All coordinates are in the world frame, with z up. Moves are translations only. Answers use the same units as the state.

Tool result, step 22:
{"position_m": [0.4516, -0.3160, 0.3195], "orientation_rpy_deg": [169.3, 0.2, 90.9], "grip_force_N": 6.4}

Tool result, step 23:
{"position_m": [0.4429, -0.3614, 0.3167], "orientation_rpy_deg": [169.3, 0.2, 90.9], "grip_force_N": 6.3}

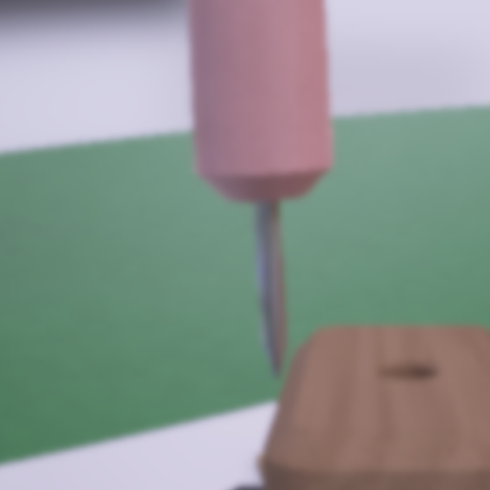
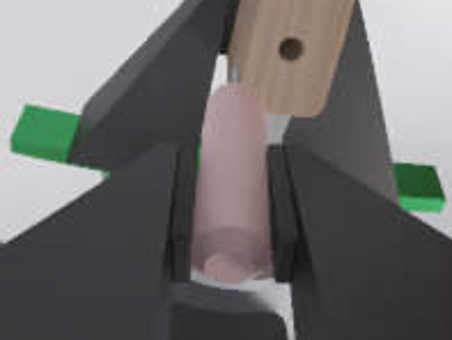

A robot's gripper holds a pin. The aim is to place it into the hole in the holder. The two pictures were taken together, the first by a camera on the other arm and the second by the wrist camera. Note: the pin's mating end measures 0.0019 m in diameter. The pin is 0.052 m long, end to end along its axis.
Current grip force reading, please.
6.3 N
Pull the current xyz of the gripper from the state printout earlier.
[0.4429, -0.3614, 0.3167]
